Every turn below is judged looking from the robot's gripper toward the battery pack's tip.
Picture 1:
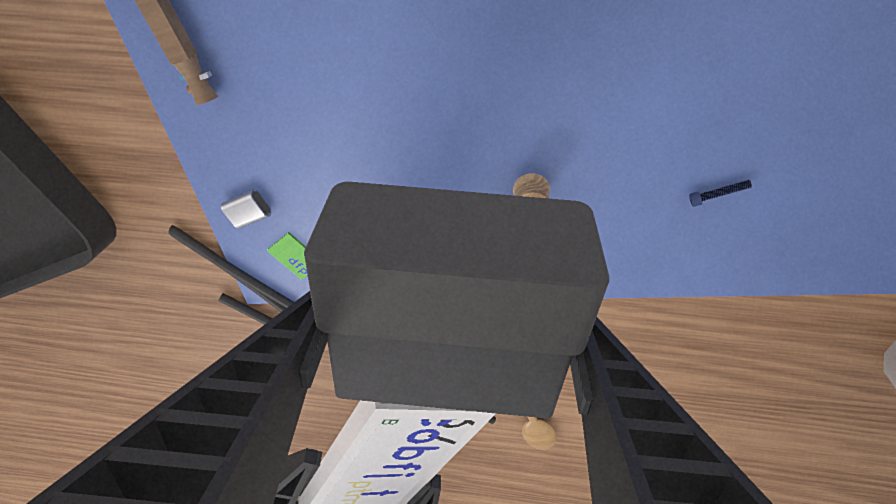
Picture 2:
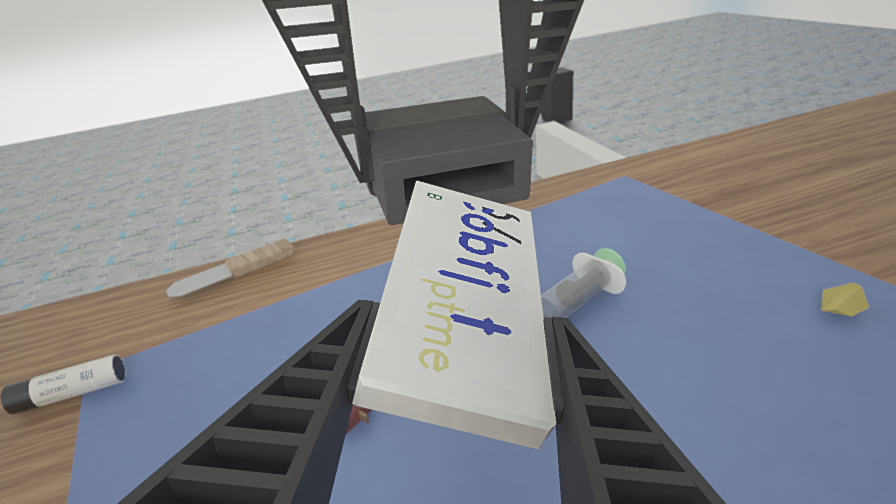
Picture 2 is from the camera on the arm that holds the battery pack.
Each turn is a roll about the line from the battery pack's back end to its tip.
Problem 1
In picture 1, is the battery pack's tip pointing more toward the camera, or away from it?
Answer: Toward
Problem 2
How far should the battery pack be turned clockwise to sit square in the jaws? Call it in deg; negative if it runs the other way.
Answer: -12
